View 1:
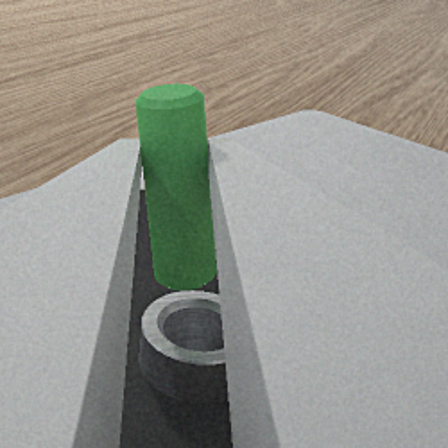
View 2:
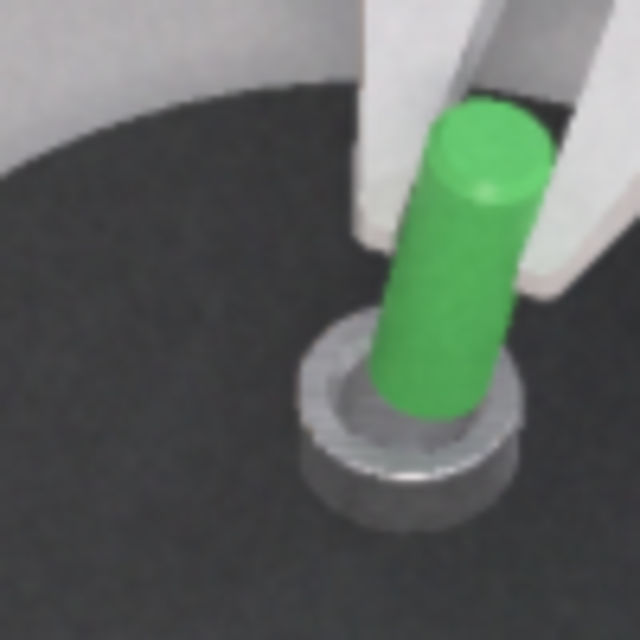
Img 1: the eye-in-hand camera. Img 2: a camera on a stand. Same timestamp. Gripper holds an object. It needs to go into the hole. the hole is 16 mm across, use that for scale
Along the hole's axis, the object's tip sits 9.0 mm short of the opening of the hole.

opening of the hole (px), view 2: (408, 388)
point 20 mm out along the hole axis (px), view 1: (207, 245)
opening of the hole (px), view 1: (199, 323)
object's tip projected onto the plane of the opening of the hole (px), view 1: (183, 310)
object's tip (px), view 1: (186, 276)
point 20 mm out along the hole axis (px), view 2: (410, 277)
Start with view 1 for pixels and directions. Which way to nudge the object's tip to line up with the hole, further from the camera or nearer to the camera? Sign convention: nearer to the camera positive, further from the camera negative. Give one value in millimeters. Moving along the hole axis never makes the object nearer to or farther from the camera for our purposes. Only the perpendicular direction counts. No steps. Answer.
4.3
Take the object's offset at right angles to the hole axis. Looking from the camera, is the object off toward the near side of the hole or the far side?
Far side
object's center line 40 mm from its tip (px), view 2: (486, 163)
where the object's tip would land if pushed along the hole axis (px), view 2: (426, 425)
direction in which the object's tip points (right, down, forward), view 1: [0.08, 0.93, 0.36]
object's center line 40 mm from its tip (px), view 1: (170, 108)
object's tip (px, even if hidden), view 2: (427, 376)
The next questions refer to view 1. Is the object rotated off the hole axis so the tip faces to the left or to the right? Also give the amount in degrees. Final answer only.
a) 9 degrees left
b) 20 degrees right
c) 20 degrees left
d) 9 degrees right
d
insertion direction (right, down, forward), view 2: [-0.04, 0.59, 0.80]
